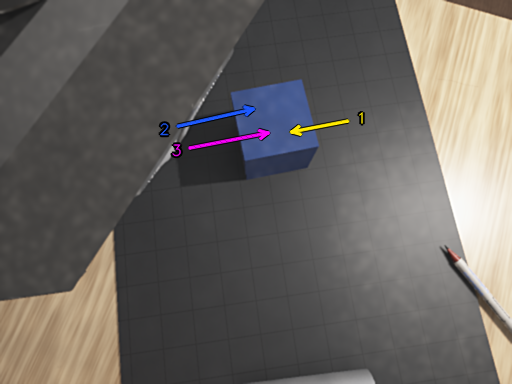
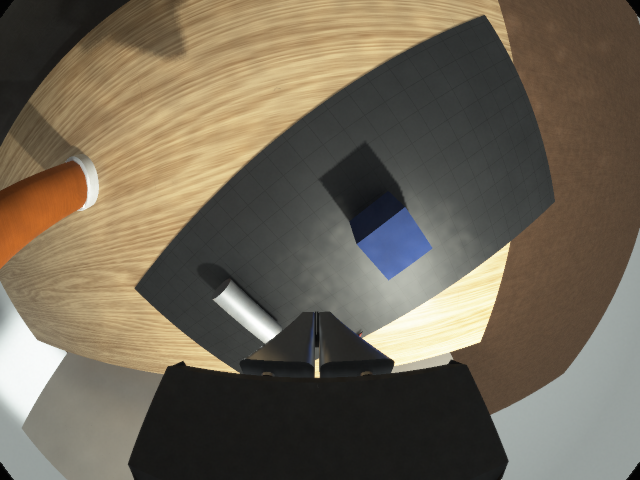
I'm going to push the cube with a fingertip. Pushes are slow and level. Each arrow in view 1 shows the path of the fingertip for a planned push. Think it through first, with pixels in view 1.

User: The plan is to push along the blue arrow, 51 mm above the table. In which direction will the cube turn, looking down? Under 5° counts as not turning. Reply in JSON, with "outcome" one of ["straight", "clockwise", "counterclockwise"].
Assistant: Center of mass: [272, 133]
Path: [178, 126] to [253, 109]
Looking along the push, its line passes 16 mm left of the center of mass.
Pushing on the left turns it clockwise.
Answer: {"outcome": "clockwise"}
